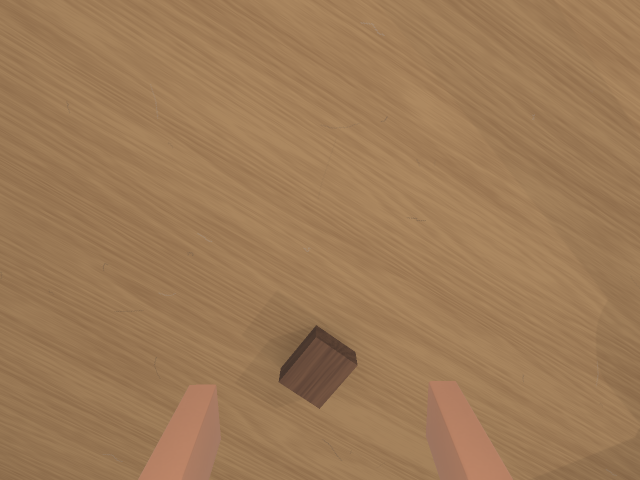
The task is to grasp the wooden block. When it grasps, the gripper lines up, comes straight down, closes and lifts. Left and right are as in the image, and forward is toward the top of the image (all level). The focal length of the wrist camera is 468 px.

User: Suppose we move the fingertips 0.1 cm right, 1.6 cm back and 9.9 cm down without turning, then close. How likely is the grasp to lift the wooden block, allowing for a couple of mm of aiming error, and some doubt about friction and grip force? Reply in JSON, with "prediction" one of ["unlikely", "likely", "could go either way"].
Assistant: {"prediction": "unlikely"}

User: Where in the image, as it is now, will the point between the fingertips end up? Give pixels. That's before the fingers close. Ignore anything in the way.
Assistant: (323, 315)

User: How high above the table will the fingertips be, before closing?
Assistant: 0.5 cm

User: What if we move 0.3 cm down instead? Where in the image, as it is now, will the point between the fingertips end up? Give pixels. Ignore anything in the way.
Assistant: (322, 405)

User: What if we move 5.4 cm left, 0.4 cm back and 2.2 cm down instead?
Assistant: (164, 382)

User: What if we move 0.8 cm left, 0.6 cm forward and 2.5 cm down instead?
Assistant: (297, 349)

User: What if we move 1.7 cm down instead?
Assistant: (322, 378)

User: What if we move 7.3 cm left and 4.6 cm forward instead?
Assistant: (49, 262)
